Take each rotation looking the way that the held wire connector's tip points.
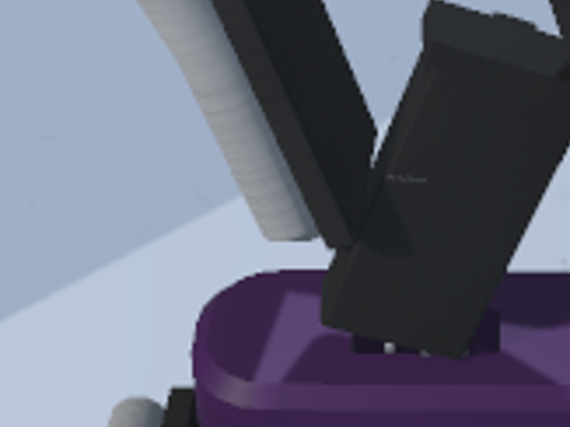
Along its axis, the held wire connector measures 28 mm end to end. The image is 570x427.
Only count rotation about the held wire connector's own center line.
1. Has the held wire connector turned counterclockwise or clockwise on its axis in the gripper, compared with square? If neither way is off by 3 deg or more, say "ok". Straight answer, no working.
Counterclockwise

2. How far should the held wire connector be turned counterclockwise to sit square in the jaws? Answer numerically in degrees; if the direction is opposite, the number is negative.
-9
